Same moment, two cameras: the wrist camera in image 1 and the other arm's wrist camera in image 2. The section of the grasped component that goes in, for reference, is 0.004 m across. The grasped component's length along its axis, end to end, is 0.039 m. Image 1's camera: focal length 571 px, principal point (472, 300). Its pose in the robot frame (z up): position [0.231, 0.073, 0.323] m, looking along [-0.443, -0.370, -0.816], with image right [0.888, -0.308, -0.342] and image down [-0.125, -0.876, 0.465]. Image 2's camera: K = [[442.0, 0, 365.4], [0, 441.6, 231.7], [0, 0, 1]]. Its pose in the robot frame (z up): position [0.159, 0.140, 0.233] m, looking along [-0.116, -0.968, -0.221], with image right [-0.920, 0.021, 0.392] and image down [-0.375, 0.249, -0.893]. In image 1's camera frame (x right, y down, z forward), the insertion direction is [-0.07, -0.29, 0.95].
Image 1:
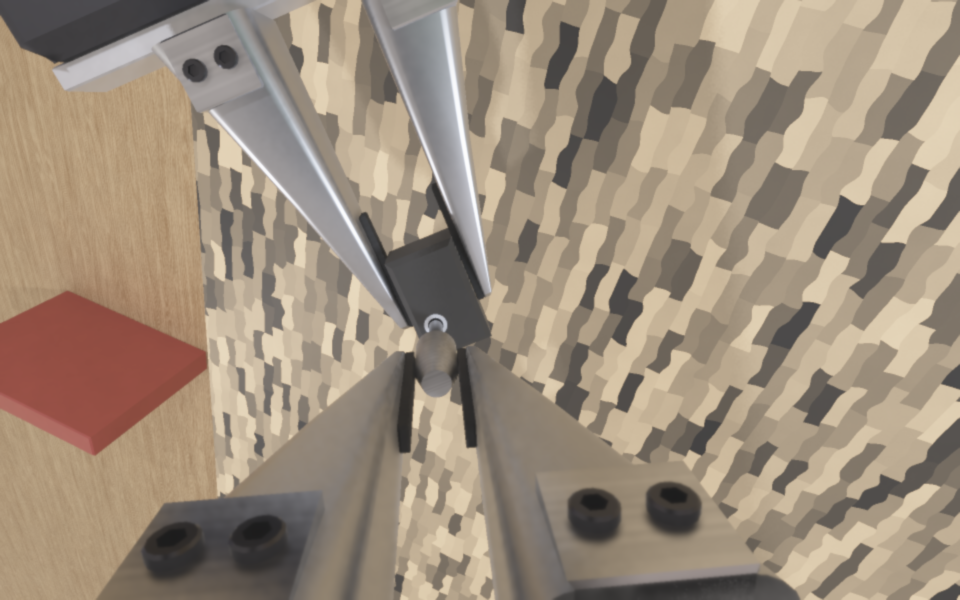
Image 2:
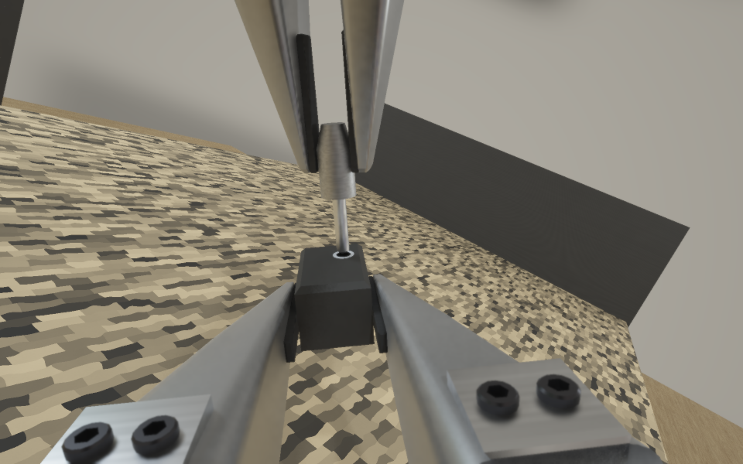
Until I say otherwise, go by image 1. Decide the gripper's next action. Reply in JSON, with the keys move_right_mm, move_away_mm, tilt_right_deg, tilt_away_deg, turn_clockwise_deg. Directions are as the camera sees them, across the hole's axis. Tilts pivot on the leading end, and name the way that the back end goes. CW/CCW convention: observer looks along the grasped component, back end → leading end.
{"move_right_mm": 0.0, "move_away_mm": 0.0, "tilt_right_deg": 0, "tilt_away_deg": 0, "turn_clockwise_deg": 0}

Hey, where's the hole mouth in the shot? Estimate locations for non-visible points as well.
(435, 325)

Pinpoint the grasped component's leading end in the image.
(435, 326)

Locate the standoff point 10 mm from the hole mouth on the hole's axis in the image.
(435, 337)

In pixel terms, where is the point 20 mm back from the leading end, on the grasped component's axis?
(436, 352)

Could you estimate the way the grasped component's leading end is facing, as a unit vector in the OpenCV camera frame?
[-0.07, -0.29, 0.95]

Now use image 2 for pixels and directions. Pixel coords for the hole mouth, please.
(343, 254)

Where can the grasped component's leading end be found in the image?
(343, 251)

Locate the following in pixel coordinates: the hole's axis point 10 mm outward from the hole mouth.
(341, 224)

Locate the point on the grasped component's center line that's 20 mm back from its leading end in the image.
(338, 189)

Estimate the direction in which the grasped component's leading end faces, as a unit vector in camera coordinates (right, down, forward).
[0.06, 0.94, 0.32]

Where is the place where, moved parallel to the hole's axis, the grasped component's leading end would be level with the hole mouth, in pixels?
(343, 254)

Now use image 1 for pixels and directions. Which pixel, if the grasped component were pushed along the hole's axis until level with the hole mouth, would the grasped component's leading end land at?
(435, 325)
